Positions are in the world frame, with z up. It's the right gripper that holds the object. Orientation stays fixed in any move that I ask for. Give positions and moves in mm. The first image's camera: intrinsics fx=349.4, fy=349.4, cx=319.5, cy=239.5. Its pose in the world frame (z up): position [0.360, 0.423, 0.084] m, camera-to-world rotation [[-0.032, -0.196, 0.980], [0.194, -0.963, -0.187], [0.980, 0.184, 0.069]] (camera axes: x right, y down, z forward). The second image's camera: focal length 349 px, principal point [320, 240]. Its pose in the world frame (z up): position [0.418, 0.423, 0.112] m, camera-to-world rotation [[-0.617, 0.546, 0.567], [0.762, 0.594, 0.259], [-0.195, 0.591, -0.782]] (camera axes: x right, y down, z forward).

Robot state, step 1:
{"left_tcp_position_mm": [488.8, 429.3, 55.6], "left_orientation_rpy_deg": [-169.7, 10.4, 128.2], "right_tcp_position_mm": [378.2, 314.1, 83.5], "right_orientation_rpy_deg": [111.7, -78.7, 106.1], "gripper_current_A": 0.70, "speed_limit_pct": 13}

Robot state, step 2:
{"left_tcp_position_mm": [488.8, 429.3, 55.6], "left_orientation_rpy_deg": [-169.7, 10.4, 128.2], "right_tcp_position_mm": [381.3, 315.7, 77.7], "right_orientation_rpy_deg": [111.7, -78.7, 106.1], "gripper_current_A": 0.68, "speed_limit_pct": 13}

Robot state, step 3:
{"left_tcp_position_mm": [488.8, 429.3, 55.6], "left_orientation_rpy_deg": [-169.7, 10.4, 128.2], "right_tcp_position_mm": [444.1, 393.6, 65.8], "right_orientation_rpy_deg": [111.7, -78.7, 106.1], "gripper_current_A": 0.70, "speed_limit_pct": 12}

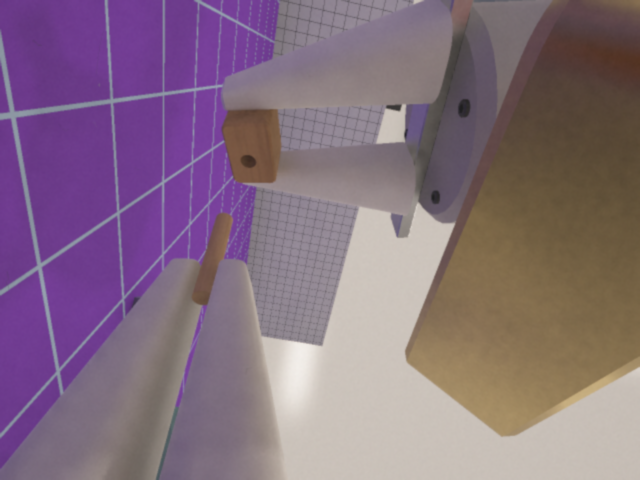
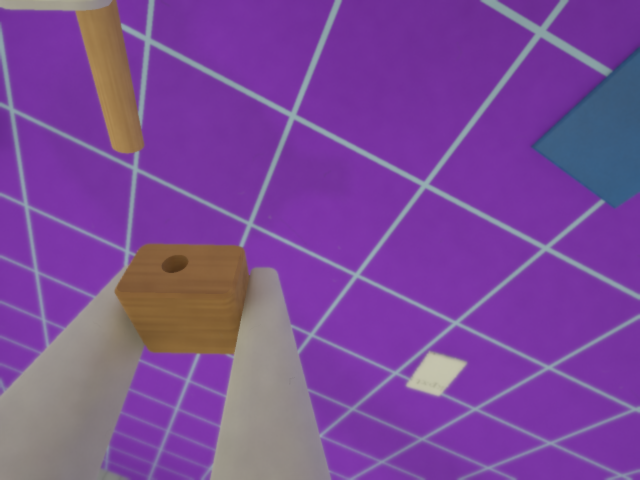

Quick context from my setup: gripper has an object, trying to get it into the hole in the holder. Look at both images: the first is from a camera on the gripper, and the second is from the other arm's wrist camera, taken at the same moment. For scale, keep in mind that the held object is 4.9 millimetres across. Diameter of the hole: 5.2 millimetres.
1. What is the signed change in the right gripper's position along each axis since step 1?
[65.9, 79.5, -17.7]
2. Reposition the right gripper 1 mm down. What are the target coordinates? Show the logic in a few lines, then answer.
Now at [444.1, 393.6, 65.8]
Move by [0.0, 0.0, -1.0]
x: 444.1 + 0.0 = 444.1
y: 393.6 + 0.0 = 393.6
z: 65.8 - 1.0 = 64.8
Answer: [444.1, 393.6, 64.8]
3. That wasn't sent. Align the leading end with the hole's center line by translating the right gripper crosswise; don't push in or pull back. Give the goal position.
[442.3, 396.3, 68.9]
